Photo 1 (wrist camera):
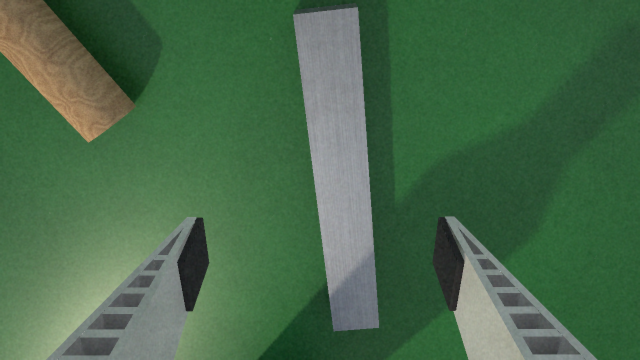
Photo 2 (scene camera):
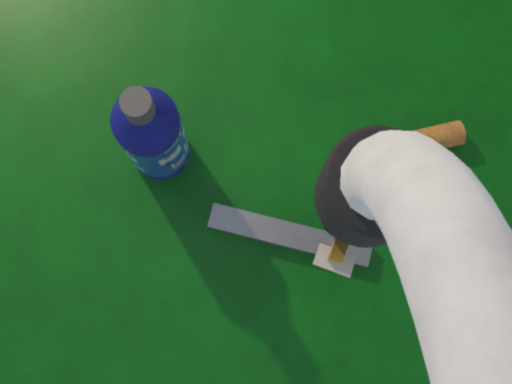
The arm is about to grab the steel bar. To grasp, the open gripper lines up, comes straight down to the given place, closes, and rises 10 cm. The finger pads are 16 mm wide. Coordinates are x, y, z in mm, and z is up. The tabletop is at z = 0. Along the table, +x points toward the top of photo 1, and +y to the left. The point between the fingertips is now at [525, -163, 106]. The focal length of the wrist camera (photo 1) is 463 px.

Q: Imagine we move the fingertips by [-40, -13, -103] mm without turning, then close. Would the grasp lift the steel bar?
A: Yes.
